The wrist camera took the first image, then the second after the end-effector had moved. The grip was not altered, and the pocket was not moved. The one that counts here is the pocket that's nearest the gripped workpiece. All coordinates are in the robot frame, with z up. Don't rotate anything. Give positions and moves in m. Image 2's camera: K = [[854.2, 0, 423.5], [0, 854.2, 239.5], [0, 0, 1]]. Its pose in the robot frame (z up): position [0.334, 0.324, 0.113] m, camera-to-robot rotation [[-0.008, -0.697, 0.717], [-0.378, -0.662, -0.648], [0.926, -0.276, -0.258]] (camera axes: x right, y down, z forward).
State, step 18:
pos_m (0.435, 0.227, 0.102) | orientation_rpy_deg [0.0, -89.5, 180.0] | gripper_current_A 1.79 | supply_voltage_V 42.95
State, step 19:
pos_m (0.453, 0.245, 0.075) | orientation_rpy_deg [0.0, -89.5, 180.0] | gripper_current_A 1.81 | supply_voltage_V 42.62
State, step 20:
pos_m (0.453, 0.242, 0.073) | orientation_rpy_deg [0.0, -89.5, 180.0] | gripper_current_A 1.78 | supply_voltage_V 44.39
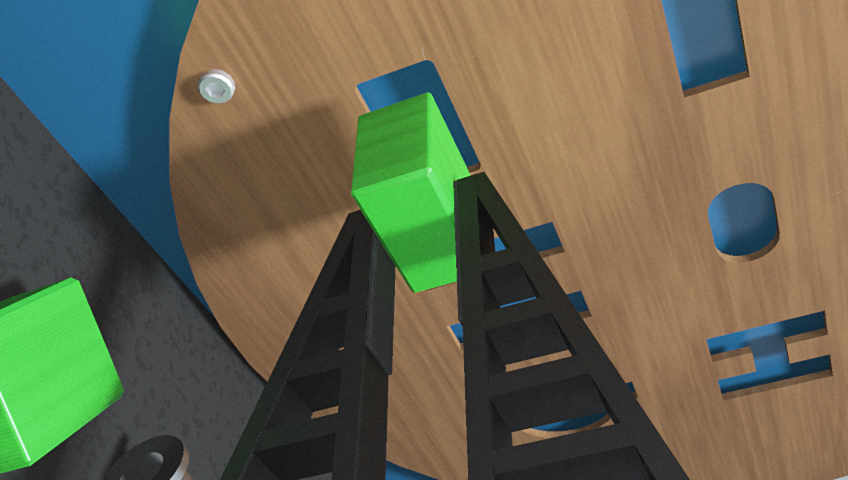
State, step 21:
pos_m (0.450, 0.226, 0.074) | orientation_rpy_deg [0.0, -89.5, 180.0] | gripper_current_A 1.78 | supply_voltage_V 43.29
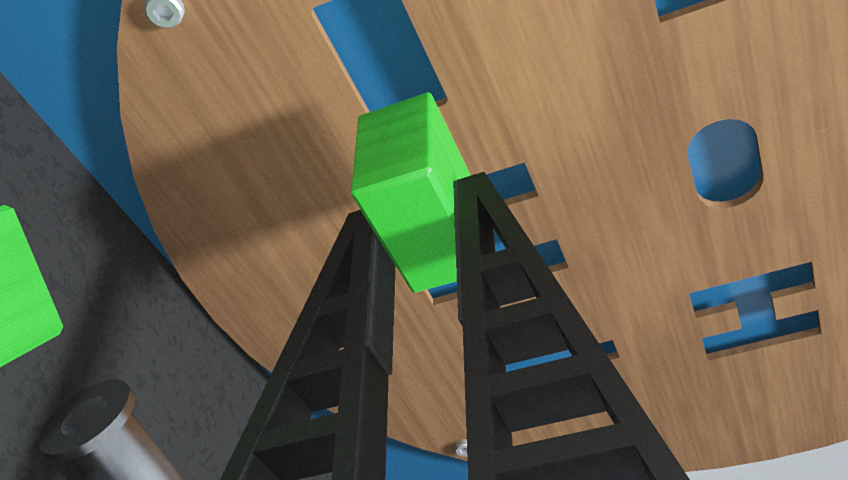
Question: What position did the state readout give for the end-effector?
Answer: (0.450, 0.226, 0.074)
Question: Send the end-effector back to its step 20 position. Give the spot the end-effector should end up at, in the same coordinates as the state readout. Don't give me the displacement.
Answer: (0.453, 0.242, 0.073)
